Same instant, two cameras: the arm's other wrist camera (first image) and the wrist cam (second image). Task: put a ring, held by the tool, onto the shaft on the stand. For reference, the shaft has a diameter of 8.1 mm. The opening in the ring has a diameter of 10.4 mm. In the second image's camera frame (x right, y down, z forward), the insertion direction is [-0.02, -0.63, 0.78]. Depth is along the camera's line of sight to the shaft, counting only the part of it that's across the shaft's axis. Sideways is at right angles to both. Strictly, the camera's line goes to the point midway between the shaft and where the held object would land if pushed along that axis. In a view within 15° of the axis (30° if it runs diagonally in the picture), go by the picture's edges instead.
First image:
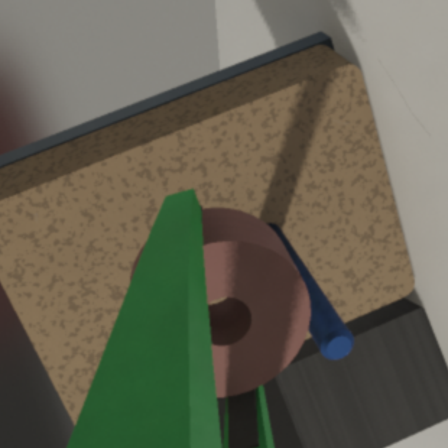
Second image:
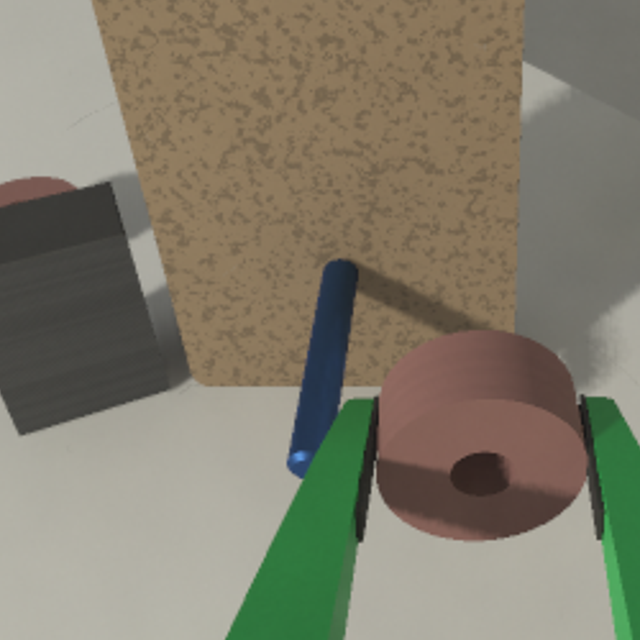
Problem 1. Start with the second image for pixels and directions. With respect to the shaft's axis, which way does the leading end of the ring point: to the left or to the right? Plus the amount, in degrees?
left, 3 deg

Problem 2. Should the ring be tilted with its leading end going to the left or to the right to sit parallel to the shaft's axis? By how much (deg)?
right, 3 deg

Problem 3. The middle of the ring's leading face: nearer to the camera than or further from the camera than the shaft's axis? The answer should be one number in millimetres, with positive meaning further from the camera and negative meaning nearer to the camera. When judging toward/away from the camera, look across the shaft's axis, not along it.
-25.3

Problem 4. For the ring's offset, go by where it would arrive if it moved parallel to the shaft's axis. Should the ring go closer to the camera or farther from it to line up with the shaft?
Farther

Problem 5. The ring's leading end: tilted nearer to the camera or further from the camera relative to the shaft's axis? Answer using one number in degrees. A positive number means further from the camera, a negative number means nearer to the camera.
3

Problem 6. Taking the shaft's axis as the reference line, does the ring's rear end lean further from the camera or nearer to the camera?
nearer
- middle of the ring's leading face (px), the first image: (211, 281)
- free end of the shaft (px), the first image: (339, 347)
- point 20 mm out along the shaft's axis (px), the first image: (374, 403)
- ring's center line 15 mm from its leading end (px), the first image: (224, 320)
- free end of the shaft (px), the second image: (308, 470)
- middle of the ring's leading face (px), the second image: (477, 402)
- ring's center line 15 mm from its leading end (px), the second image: (482, 471)
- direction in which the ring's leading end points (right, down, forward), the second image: [-0.07, -0.59, 0.81]
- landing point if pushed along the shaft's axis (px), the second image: (477, 389)
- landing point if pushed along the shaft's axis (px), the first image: (207, 274)
